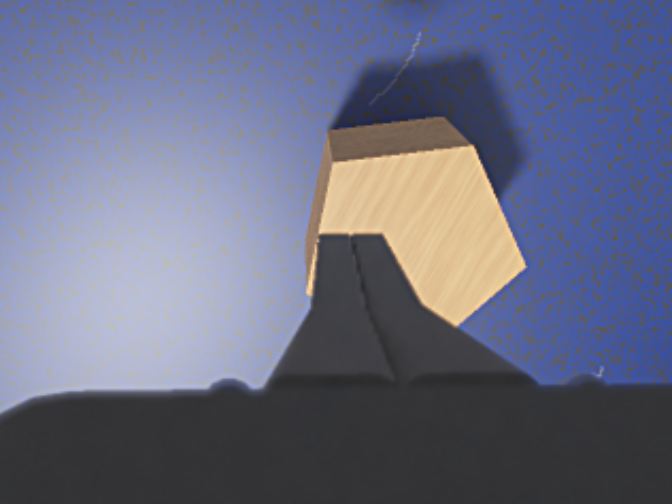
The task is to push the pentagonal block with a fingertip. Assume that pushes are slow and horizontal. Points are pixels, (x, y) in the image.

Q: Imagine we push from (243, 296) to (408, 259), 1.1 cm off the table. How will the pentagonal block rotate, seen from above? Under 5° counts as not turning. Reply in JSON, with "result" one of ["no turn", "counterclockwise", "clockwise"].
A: {"result": "counterclockwise"}
